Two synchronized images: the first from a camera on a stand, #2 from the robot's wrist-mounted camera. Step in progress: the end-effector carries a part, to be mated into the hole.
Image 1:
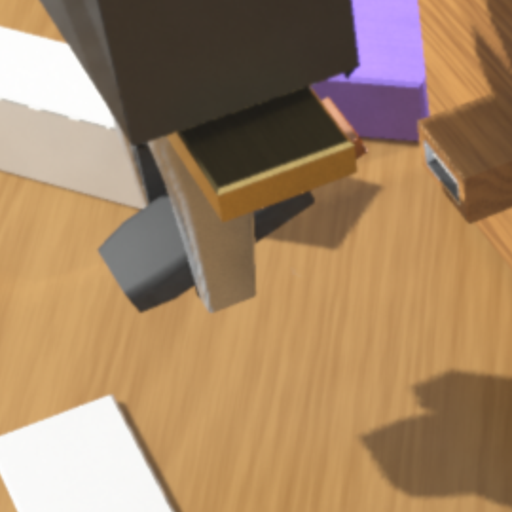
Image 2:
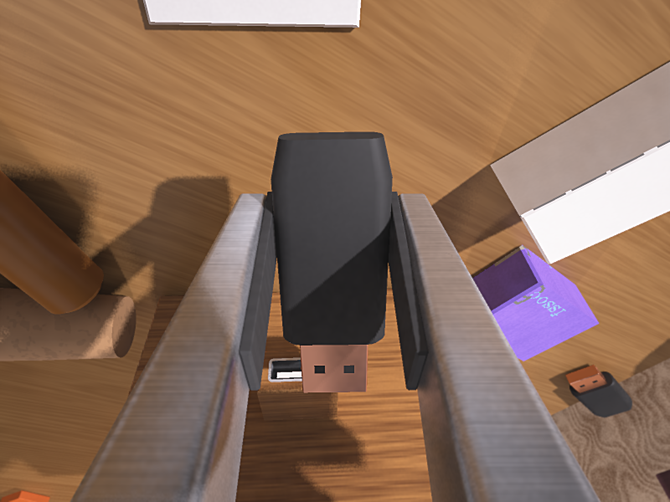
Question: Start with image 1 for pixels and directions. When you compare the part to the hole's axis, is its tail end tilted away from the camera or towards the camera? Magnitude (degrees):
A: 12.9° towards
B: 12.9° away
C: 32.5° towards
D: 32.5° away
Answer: B
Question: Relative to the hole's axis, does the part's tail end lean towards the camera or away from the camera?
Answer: Away
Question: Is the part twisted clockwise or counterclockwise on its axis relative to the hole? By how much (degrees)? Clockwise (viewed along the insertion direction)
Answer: 2.4° clockwise
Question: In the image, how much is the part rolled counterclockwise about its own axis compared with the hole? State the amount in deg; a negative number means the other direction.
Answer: -2.4
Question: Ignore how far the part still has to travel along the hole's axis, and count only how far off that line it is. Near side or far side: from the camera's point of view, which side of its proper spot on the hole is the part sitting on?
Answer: Near side
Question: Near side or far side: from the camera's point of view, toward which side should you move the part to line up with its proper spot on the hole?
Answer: Far side
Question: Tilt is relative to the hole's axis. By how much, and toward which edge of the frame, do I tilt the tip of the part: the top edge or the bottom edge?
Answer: 14.2° toward the bottom edge
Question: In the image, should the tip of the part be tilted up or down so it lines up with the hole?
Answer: down
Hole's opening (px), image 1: (442, 172)
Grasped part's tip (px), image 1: (348, 123)
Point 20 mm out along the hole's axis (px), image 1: (337, 212)
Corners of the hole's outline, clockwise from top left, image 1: (425, 142), (457, 182), (459, 203), (427, 163)
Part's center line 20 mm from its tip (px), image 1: (250, 190)
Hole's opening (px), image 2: (297, 369)
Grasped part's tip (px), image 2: (334, 384)
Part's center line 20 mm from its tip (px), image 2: (333, 294)
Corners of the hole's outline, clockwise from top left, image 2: (271, 361), (324, 359), (324, 377), (270, 379)
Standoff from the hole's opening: 12.9 mm
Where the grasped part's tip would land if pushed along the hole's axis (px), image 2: (334, 413)
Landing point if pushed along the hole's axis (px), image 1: (416, 99)
